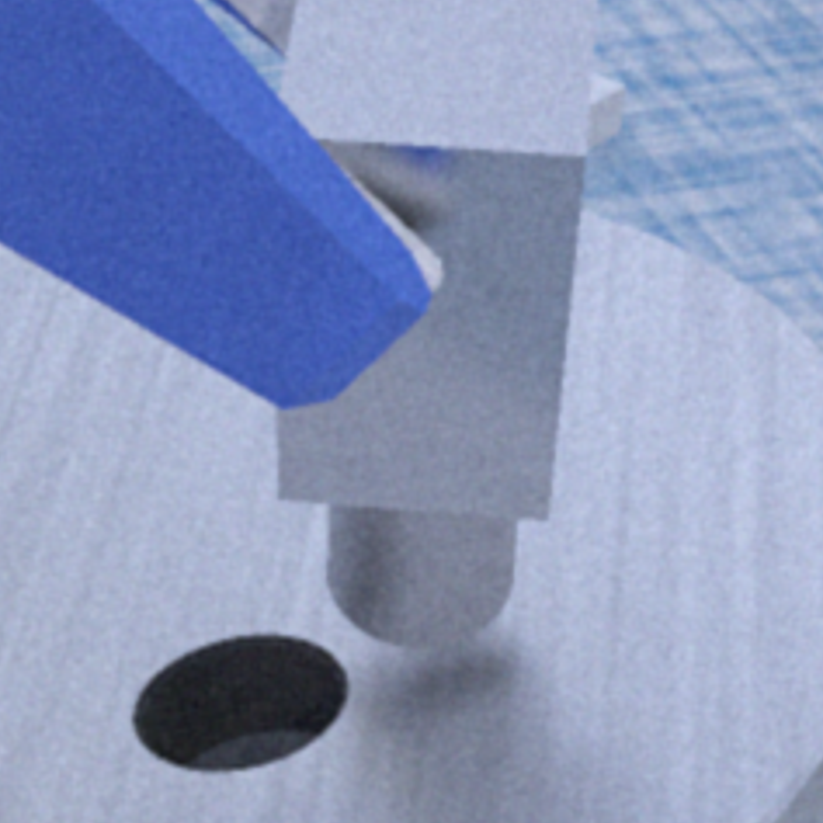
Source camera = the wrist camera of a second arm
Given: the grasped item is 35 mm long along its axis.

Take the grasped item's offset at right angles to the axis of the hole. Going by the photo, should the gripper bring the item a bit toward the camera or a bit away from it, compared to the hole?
A bit toward the camera, 3.0 mm.
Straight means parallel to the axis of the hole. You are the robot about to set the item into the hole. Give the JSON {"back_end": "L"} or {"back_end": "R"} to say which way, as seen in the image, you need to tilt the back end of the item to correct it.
{"back_end": "L"}
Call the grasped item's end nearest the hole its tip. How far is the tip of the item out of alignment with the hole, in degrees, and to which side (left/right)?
8 degrees, left
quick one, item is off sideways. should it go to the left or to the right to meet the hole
to the left
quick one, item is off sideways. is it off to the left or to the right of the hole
to the right
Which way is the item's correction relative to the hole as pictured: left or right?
Left
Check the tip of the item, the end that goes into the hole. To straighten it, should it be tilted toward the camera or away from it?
Toward the camera
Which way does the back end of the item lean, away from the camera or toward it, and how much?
Toward the camera, 14 degrees.
